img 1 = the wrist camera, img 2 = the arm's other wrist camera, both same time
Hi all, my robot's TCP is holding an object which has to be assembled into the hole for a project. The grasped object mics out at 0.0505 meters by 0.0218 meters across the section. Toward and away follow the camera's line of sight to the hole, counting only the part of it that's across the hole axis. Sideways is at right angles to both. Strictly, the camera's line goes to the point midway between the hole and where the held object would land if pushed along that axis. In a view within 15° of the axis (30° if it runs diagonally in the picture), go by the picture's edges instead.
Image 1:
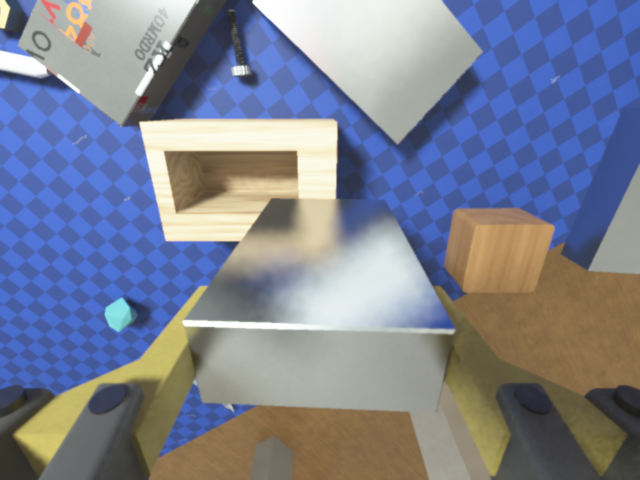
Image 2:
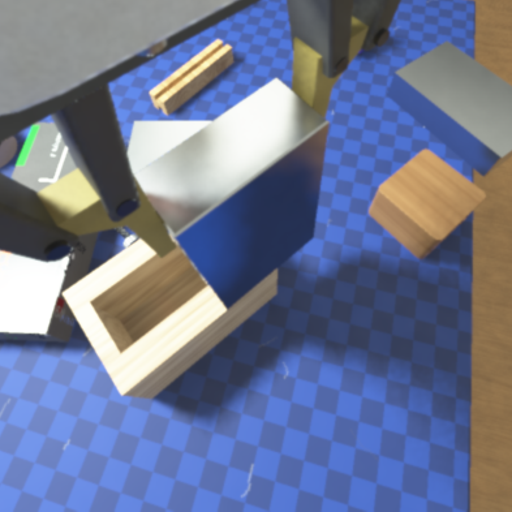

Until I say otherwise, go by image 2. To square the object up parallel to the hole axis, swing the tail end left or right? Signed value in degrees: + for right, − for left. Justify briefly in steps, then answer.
Leading end at [256, 255]
50 mm back along its center line: [245, 208]
If it were straight, that would be at [250, 204]
The difference has a component of 6.7 px left
At about 2.86 px/mm, that's 6.7 / 2.86 = 2.3 mm
Its tail end leans asin(2.3 / 50) = 3° that way, so its leading end points right
Answer: +3

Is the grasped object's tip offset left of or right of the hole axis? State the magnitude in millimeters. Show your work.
Leading end at [256, 255], hole at [160, 285]
Gap along the axis ≈ 1.3 mm
Pushed straight in, it lands at [256, 256]
Its miss has a component of 99.2 px right
Scale that way ≈ 2.25 px/mm
Offset = 99.2 / 2.25 = 44.1 mm
Answer: 44.1 mm right

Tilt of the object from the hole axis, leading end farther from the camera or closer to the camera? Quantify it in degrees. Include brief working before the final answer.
Leading end at [256, 255]
50 mm back along its center line: [245, 208]
If it were straight, that would be at [250, 204]
The difference has a component of 1.4 px closer to the camera
At about 2.6 px/mm, that's 1.4 / 2.6 = 0.5 mm
Its tail end leans asin(0.5 / 50) = 1° that way, so its leading end points farther from the camera
Answer: 1 deg farther

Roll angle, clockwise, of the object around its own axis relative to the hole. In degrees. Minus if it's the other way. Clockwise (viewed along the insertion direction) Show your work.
Across its leading end, its midline runs from [213, 290] to [296, 222]
Matched to the hole, that would run from [213, 290] to [296, 222]
So it's rolled about 0°
Answer: 0
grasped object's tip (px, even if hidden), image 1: [327, 221]
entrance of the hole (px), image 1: [234, 183]
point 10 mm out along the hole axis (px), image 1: [227, 188]
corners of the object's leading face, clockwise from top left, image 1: [272, 199], [383, 200], [379, 243], [275, 241]
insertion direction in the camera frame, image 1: [0.00, -0.40, 0.92]
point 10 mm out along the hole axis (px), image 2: [154, 278]
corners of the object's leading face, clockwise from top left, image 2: [199, 273], [282, 208], [311, 238], [227, 308]
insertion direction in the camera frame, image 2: [0.03, 0.48, 0.88]
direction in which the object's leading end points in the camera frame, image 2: [0.06, 0.45, 0.89]
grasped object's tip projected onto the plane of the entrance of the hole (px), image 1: [327, 220]

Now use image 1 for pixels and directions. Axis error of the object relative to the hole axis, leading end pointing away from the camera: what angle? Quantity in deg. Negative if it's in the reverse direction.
-1

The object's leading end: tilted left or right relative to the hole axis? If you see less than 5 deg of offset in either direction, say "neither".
neither

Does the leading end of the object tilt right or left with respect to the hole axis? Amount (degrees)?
3 deg right
